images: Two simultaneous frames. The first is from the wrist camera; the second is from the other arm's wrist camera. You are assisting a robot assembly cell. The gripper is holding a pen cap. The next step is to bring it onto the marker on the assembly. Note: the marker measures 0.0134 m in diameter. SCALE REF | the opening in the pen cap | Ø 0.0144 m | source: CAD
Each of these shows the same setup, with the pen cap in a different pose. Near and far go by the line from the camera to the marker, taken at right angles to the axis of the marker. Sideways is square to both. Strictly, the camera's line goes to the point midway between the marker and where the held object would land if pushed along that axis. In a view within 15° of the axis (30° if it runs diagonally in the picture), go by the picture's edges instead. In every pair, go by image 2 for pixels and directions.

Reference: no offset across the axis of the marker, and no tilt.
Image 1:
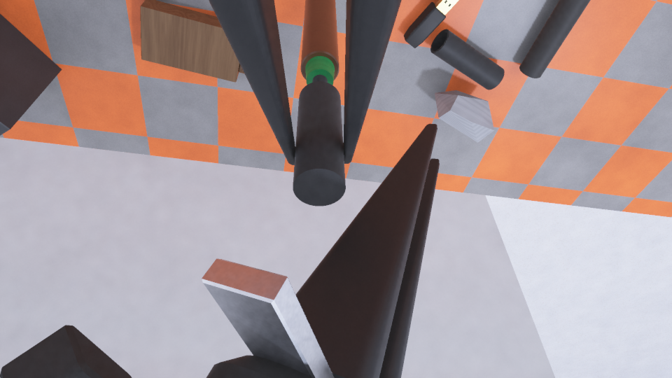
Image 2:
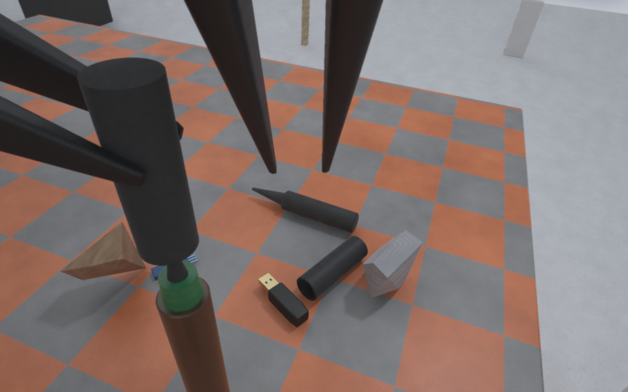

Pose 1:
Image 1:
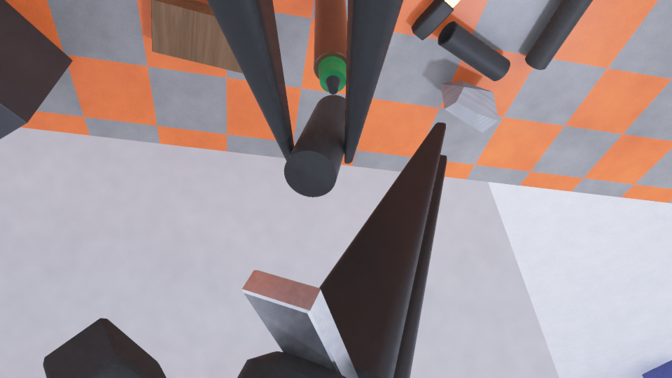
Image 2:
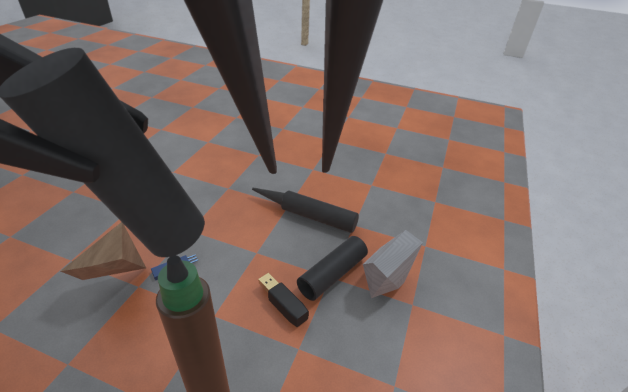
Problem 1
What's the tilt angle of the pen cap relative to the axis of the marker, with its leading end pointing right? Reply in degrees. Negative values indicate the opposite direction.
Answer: 19
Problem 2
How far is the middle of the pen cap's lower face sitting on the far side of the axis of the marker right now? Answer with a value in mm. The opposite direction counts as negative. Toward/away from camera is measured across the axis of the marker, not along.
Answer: -1.6
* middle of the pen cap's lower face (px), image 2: (177, 232)
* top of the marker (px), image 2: (173, 260)
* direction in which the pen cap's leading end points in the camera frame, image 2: [0.25, 0.66, 0.70]

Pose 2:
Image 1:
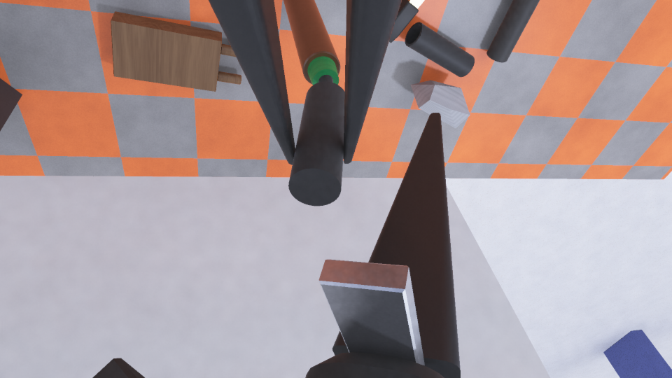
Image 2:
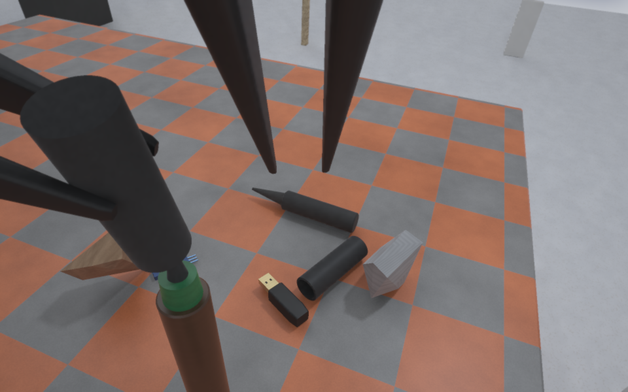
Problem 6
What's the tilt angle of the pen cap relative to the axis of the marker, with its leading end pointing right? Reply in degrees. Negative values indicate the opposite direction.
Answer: 9
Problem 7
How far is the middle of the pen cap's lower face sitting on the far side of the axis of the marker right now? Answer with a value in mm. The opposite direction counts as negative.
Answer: -1.4
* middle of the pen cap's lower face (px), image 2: (161, 245)
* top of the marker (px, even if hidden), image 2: (173, 260)
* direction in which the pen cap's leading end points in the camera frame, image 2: [0.00, 0.59, 0.80]
